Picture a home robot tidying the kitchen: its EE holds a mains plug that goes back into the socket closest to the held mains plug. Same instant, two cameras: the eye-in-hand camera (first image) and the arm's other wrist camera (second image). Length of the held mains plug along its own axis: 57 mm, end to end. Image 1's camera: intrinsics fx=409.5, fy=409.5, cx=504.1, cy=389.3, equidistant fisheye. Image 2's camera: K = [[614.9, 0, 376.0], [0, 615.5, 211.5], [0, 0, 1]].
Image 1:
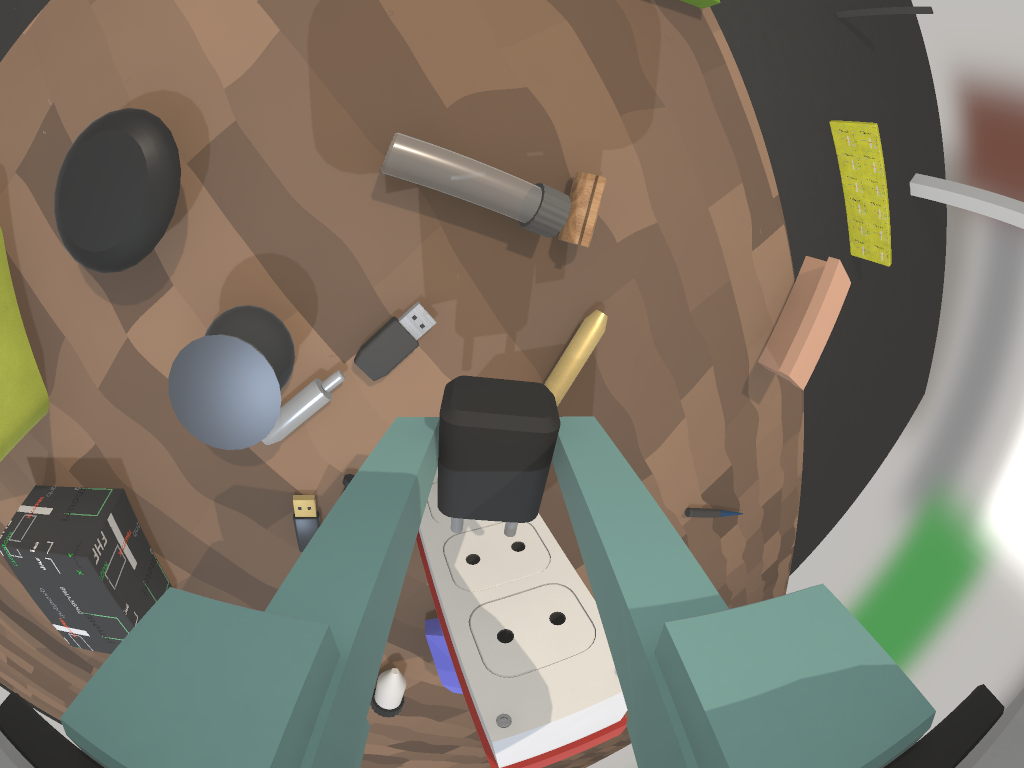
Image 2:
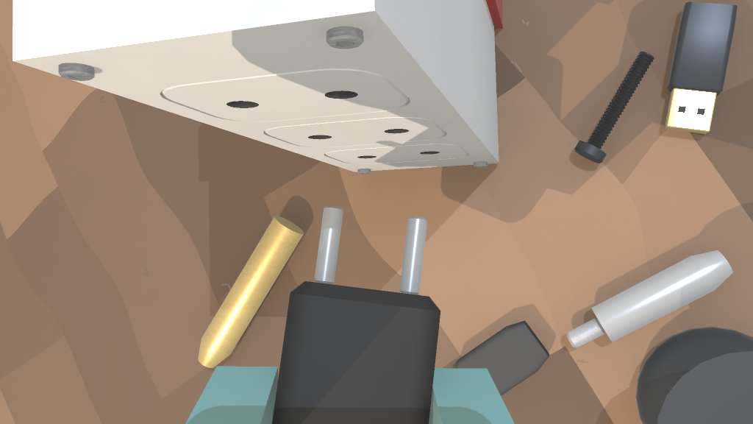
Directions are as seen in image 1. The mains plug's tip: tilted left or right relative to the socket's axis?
left
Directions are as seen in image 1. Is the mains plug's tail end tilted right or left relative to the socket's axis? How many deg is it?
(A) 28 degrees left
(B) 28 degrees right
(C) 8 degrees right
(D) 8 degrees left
C
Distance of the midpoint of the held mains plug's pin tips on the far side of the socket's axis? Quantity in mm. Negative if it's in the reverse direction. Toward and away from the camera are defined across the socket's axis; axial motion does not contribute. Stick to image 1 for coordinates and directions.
-5.3
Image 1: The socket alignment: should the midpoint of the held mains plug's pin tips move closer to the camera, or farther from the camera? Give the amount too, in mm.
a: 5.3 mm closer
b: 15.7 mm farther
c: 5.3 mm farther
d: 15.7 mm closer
c
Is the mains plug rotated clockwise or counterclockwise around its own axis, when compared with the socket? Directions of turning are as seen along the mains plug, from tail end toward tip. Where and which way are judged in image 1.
clockwise
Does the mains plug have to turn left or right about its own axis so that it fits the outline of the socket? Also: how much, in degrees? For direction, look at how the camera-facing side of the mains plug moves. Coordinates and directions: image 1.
right, 19 degrees
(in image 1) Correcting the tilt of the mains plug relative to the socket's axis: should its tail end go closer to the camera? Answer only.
no
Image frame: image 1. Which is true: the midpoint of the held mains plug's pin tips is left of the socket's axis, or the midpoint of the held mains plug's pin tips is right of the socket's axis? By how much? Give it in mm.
left, 4.0 mm
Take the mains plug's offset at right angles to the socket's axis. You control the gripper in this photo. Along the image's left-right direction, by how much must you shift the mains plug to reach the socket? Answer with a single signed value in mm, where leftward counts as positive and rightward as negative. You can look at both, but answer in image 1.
-4.0 mm
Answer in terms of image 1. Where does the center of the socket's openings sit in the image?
[495, 553]
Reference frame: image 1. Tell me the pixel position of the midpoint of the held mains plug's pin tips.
[483, 531]
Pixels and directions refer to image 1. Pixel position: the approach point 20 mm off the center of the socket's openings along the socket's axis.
[493, 518]
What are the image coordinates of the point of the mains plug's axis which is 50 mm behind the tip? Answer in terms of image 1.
[498, 418]
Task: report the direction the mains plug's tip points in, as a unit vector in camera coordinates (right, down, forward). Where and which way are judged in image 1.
[-0.12, 0.85, 0.51]
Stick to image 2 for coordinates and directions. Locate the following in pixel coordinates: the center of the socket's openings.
[357, 134]
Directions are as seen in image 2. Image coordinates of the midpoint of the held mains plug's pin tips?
[375, 212]
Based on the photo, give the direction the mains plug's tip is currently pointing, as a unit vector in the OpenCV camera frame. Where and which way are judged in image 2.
[0.12, -0.98, 0.13]
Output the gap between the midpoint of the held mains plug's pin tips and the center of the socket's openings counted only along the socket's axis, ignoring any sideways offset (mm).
18.7 mm
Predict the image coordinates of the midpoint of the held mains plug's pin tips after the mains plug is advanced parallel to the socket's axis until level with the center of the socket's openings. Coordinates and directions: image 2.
[373, 129]
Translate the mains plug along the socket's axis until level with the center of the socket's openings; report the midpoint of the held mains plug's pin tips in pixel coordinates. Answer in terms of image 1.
[486, 563]
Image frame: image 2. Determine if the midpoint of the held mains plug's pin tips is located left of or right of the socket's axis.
right
